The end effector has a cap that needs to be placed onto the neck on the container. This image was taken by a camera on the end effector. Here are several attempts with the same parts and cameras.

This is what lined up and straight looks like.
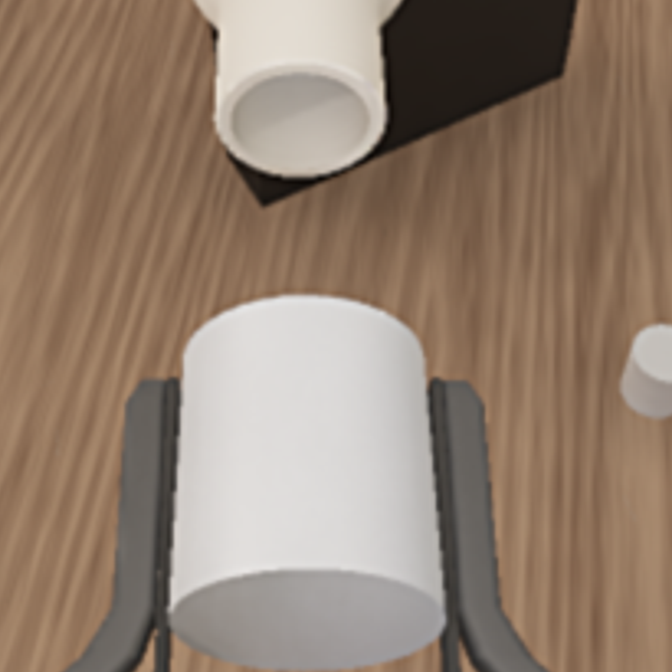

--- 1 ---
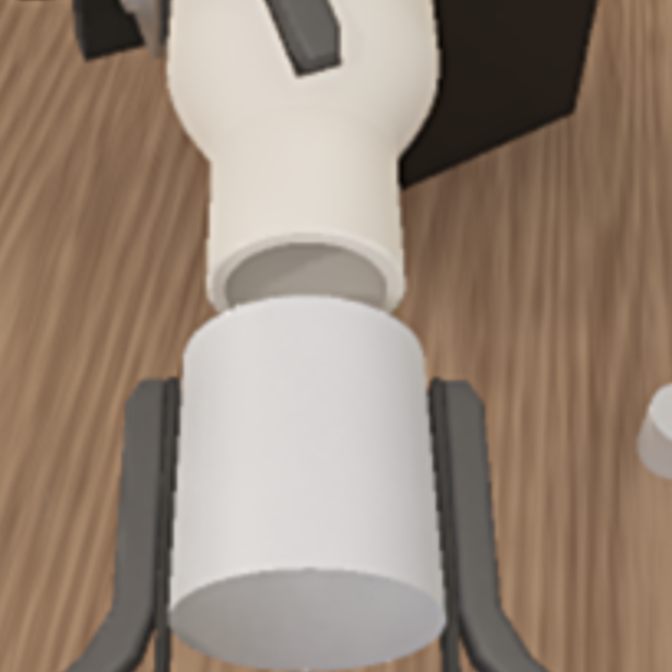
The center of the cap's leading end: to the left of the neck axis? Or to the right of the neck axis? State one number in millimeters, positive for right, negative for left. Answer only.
0

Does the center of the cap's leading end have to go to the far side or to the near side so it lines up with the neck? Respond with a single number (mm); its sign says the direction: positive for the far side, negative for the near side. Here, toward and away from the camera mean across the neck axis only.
-4

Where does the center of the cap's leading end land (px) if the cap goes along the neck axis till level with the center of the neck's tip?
(302, 317)

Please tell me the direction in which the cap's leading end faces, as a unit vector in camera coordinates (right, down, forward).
[0.00, -0.78, 0.62]

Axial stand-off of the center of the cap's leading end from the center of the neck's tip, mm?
5 mm

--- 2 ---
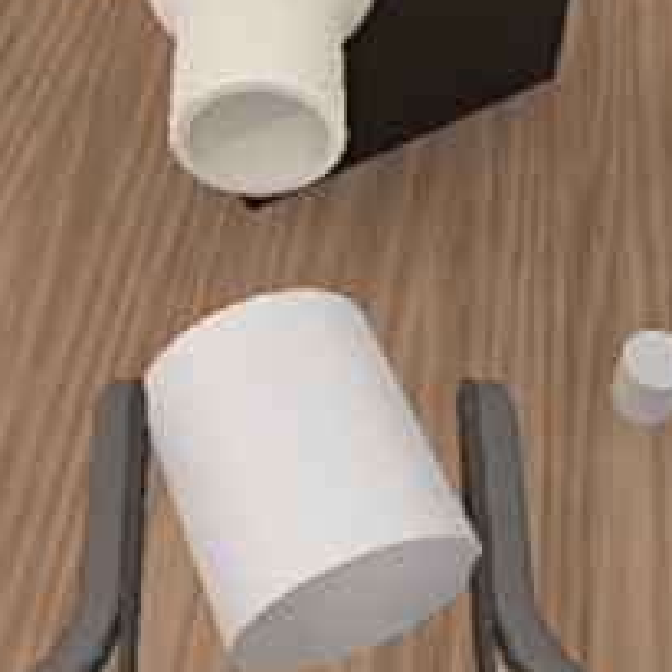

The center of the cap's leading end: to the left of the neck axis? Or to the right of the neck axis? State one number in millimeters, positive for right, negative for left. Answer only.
0

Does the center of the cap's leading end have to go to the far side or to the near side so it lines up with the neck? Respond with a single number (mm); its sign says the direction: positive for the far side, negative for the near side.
-2

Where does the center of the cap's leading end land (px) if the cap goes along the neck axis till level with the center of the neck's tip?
(257, 152)

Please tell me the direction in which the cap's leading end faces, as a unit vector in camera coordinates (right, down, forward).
[-0.35, -0.74, 0.58]

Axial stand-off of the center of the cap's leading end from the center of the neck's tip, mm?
24 mm

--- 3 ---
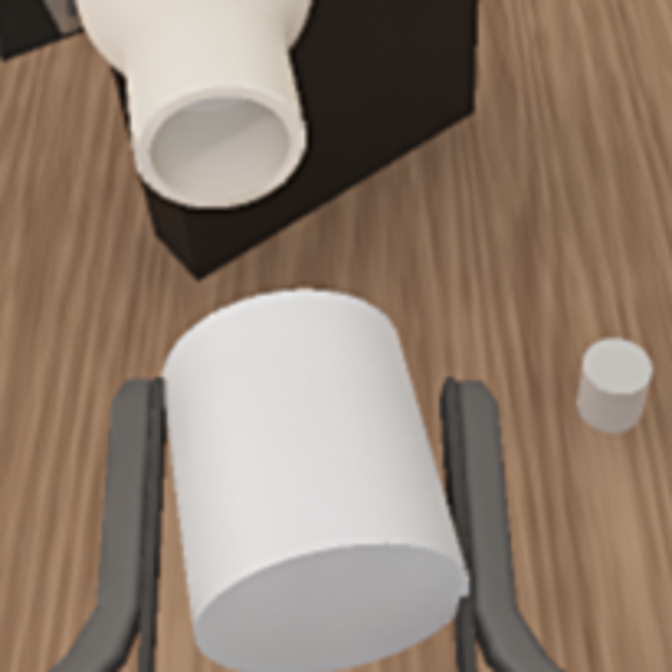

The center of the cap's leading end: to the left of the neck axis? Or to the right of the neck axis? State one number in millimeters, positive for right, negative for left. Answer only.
2

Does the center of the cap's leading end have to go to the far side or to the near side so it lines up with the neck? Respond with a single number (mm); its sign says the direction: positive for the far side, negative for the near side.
-2

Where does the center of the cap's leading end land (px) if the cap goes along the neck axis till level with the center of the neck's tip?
(245, 158)

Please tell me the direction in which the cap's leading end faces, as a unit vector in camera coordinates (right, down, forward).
[-0.16, -0.73, 0.67]

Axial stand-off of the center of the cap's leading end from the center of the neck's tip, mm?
25 mm
